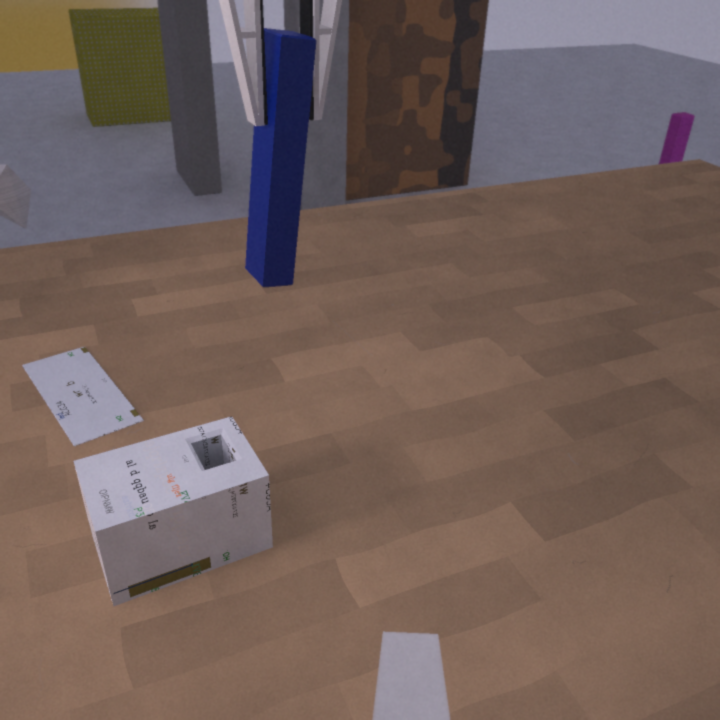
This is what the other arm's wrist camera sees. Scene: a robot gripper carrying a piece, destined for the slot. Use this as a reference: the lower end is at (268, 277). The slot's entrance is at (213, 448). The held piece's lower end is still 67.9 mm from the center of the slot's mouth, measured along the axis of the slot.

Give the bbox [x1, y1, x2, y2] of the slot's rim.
[190, 431, 236, 467]
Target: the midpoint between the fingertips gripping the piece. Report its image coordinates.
(285, 120)
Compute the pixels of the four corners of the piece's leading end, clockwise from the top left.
(247, 270), (273, 268), (290, 285), (263, 287)
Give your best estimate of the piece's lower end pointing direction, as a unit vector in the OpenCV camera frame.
[-0.14, 0.87, 0.47]
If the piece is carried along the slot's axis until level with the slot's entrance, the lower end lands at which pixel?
(275, 426)
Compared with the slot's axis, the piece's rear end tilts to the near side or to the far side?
far side
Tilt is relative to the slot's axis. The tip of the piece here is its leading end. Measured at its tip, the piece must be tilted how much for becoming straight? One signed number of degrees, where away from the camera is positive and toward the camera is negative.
+3°
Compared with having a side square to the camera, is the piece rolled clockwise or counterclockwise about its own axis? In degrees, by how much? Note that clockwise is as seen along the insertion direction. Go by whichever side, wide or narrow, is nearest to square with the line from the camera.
counterclockwise, 24°
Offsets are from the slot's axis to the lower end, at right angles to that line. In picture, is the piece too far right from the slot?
Yes
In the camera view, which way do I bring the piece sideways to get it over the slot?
To the left
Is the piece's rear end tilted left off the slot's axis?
no
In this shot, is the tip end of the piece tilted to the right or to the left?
It's tilted to the left.
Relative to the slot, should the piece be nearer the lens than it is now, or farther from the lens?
Nearer
